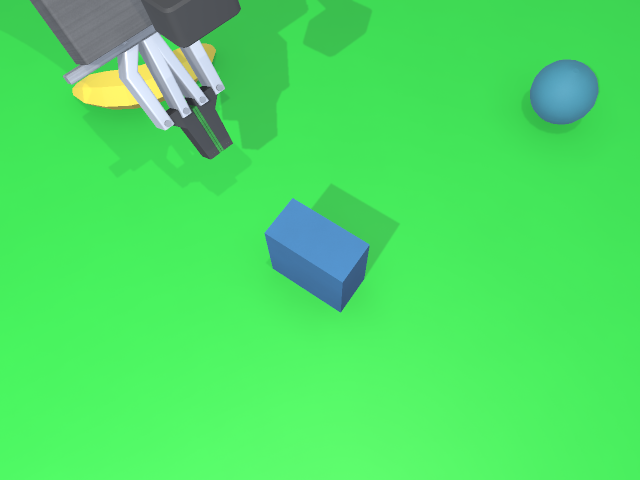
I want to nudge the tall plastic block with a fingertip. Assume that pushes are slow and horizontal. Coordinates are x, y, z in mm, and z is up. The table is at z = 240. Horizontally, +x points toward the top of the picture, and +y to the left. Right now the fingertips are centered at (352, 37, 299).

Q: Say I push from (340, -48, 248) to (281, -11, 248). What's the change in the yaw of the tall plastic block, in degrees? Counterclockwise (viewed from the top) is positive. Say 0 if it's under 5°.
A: 52
